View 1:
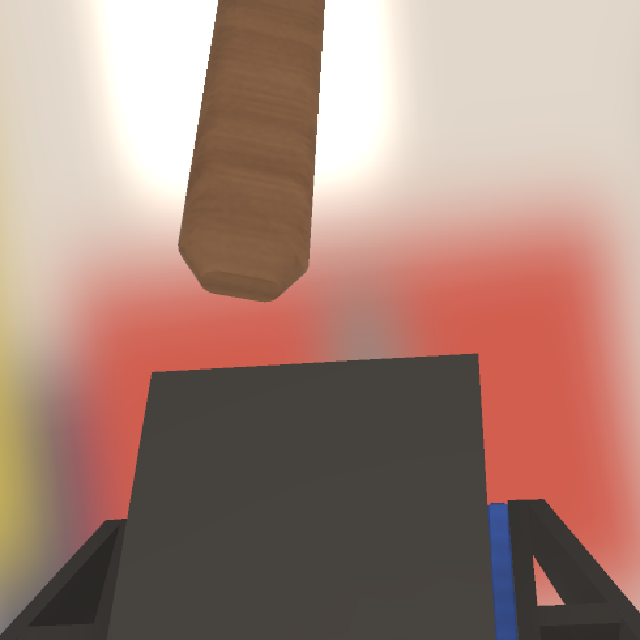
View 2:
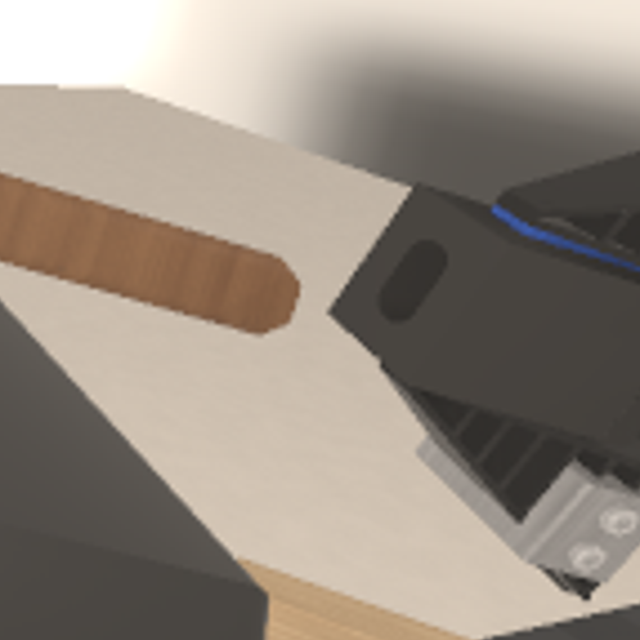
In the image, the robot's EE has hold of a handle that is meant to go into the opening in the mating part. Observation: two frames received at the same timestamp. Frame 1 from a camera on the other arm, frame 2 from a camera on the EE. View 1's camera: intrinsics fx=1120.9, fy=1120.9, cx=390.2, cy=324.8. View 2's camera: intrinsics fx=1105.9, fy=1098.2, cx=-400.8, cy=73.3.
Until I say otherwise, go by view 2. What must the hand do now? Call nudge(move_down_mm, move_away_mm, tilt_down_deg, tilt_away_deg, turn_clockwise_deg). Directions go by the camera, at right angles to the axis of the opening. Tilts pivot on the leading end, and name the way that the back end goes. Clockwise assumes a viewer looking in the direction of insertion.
nudge(-8.6, -3.1, 0, 0, 21)
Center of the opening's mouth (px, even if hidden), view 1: [329, 429]
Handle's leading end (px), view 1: [240, 286]
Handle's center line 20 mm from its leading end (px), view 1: [256, 145]
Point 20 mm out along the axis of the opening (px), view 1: [336, 256]
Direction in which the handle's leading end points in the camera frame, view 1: [0.00, 0.78, -0.63]
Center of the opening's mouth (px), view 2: [411, 281]
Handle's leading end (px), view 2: [287, 301]
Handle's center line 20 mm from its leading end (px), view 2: [176, 269]
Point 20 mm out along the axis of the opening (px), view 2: [301, 247]
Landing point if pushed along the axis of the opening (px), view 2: [378, 328]
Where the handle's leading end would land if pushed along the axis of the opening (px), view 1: [223, 433]
